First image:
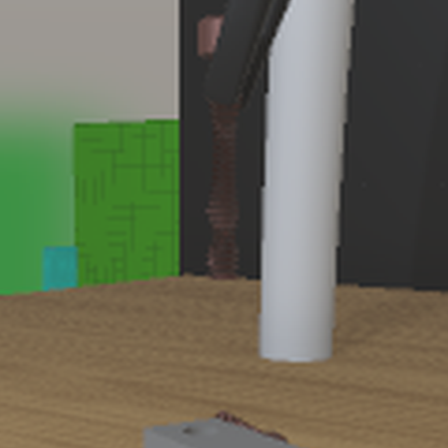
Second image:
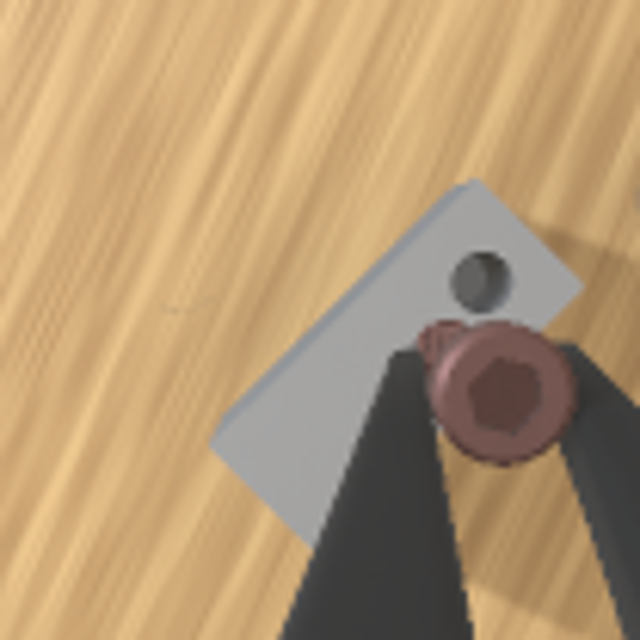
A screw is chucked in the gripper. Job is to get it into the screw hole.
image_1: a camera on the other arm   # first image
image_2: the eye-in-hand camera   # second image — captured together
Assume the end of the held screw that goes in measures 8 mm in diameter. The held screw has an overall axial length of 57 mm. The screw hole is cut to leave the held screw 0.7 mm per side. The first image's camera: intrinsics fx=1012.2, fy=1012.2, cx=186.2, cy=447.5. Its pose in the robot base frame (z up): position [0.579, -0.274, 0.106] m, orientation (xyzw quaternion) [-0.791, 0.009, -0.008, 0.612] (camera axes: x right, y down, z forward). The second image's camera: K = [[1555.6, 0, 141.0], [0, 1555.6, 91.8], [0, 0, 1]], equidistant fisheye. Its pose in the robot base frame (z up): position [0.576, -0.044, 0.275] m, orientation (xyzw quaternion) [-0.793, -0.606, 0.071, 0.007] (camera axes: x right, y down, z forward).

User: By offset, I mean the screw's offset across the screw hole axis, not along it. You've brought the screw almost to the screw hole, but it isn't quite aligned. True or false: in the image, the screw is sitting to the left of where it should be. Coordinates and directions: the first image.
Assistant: False
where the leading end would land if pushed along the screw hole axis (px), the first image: (221, 440)
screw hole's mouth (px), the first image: (201, 430)
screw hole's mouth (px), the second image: (481, 283)
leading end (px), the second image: (446, 350)
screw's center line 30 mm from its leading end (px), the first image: (224, 147)
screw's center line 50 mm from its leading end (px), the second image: (496, 388)
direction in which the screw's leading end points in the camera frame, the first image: [0.00, 0.97, 0.25]
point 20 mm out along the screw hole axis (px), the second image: (498, 286)
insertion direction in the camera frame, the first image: [0.00, 0.97, 0.25]
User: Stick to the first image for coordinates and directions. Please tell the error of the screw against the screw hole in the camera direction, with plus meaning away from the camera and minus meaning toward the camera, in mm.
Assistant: -10 mm
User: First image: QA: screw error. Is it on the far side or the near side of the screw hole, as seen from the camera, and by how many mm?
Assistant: Near side, 10 mm
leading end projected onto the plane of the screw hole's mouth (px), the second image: (421, 331)
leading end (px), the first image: (222, 278)
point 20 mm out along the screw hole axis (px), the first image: (201, 354)
